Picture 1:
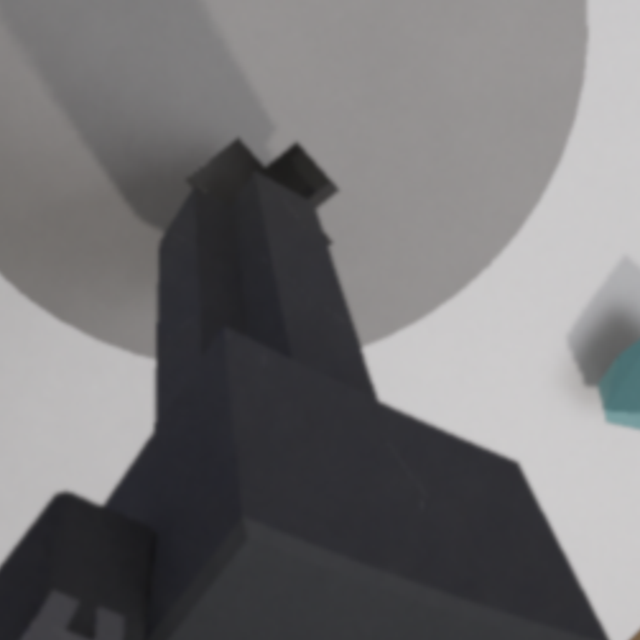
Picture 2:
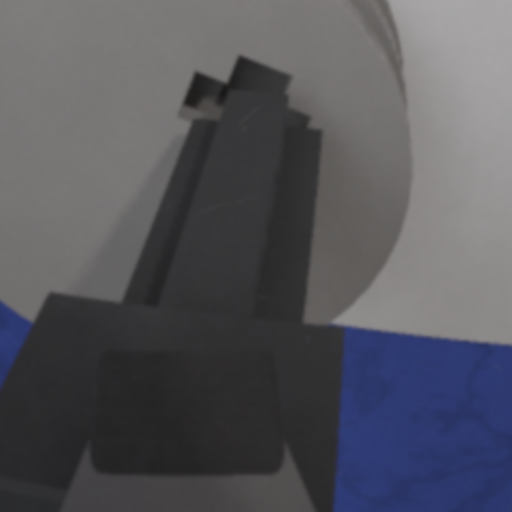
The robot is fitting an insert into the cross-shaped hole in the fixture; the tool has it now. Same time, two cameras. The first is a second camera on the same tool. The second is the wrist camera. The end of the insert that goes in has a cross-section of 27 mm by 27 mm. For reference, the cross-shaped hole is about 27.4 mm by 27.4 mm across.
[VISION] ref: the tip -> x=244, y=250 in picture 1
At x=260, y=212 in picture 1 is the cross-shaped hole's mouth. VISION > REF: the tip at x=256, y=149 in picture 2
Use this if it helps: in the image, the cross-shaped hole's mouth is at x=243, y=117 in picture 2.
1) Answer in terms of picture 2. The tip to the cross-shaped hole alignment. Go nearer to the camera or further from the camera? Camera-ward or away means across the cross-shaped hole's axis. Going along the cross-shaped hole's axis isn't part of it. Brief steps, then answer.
Picture 2: tip at x=256, y=149, cross-shaped hole at x=243, y=117
Picture 1: tip at x=244, y=250, cross-shaped hole at x=260, y=212
Let g be the gap along the axis, d the offset away from picture 2's camera, and s the offset to the right in picture 2
s ≈ 4.4 mm
In picture 2 it looks 5.8 mm out along the axis: 0.48 g + 0.88 d - 0.02 s = 5.8
In picture 1 it looks 6.0 mm out along the axis: 0.39 g - 0.72 d + 0.57 s = 6.0
Solving: g = 10.6 mm, d = 0.9 mm
=> Nearer
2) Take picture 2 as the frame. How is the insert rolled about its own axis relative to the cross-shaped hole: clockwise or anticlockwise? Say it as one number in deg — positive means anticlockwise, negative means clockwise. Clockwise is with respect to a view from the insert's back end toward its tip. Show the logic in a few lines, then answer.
Across its tip, its midline runs from x=192, y=143 to x=320, y=154
Matched to the cross-shaped hole, that would run from x=196, y=125 to x=315, y=172
So it's rolled about 19° anticlockwise
=> 19
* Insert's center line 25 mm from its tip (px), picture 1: x=254, y=317
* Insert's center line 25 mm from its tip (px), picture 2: x=241, y=215
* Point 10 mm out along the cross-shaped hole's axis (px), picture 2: x=237, y=138
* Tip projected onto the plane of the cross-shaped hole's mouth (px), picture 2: x=261, y=125
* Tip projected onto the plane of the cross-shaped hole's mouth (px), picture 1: x=240, y=226
